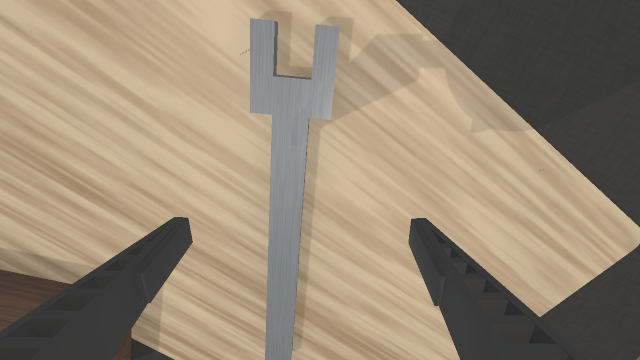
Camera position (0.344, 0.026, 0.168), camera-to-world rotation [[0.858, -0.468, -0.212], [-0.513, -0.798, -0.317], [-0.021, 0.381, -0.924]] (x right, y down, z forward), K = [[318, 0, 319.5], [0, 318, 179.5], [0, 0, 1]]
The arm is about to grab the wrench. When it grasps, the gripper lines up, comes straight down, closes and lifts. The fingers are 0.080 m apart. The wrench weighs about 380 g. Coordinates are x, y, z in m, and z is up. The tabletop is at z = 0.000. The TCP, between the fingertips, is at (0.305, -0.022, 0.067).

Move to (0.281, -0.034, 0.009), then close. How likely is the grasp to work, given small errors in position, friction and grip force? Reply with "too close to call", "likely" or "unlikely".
too close to call

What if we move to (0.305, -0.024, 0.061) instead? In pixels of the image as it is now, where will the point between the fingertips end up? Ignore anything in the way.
(303, 226)

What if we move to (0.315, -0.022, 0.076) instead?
(324, 230)

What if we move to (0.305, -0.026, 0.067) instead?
(305, 238)

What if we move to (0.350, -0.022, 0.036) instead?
(394, 146)

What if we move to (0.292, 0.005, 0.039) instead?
(246, 161)

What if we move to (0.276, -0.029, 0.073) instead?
(243, 286)

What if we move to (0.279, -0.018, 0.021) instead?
(258, 198)
